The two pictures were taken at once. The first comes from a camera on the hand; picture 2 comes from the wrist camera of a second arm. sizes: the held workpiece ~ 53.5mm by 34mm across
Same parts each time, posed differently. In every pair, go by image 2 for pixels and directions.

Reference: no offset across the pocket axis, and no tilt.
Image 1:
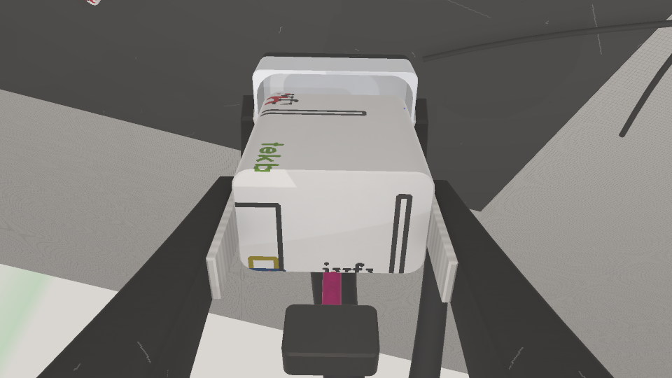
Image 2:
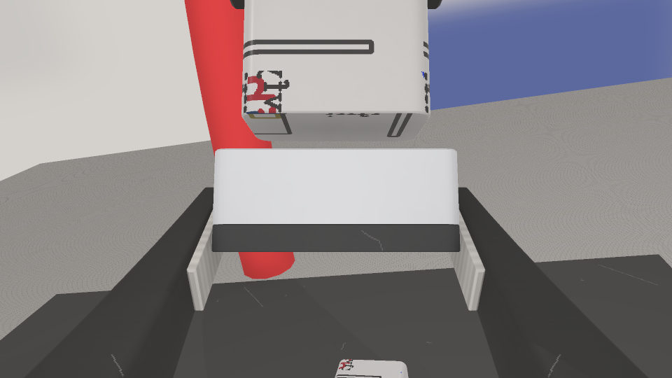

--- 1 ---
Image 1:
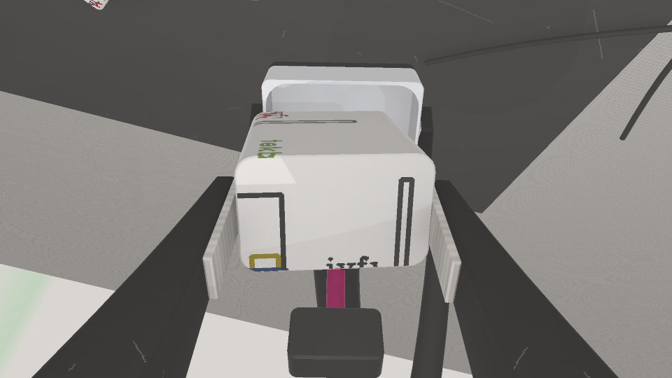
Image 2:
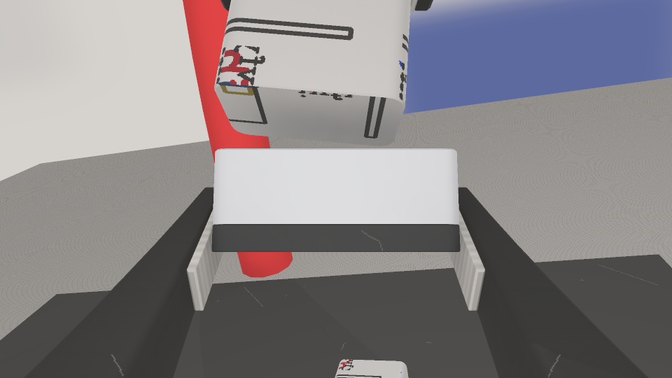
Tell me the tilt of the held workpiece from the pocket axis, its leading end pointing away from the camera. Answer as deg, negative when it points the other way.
-10
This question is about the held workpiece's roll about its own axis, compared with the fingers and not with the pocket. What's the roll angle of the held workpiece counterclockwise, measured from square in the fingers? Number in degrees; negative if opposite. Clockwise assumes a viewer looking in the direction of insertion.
0
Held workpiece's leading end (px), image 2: (311,118)
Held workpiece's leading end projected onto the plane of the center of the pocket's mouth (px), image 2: (310,162)
